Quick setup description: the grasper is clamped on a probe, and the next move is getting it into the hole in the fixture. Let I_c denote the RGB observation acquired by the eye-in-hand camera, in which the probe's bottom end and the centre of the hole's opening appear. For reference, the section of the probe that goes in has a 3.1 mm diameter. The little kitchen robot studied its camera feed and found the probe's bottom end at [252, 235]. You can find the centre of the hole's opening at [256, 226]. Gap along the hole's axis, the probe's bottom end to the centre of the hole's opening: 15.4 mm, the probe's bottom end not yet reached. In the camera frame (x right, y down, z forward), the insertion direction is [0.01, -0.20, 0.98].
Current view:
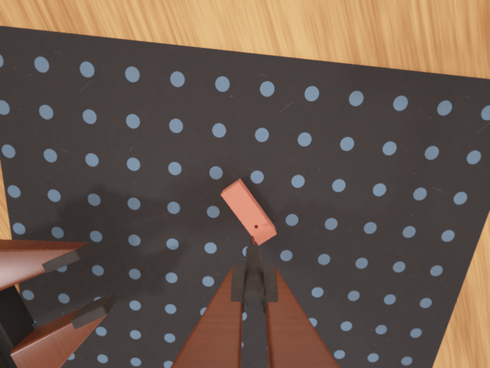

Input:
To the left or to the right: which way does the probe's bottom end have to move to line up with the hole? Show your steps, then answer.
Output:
Leading end at [252, 235], hole at [256, 226]
Gap along the axis ≈ 15.4 mm
Pushed straight in, it lands at [252, 227]
Its miss has a component of 4.1 px to the left
Scale that way ≈ 1.17 px/mm
Offset = 4.1 / 1.17 = 3.5 mm
Answer: right
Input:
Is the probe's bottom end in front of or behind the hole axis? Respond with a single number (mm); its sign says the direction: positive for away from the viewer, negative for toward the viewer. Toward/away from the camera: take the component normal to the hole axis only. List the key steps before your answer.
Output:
Leading end at [252, 235], hole at [256, 226]
Gap along the axis ≈ 15.4 mm
Pushed straight in, it lands at [252, 227]
Its miss has a component of 0.2 px away from the viewer
Scale that way ≈ 1.09 px/mm
Offset = 0.2 / 1.09 = 0.2 mm
Answer: +0.2
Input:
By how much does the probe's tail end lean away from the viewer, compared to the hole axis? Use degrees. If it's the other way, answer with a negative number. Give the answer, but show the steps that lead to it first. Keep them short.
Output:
If it were straight, the probe would be seen about 27° from end-on
It's seen about 26° from end-on
Its tail end leans 27 - 26 = 1° toward the viewer, so its leading end points away from the viewer
Answer: -1
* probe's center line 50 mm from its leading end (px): [253, 279]
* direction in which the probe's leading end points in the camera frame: [0.01, -0.19, 0.98]
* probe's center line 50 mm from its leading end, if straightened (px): [253, 280]
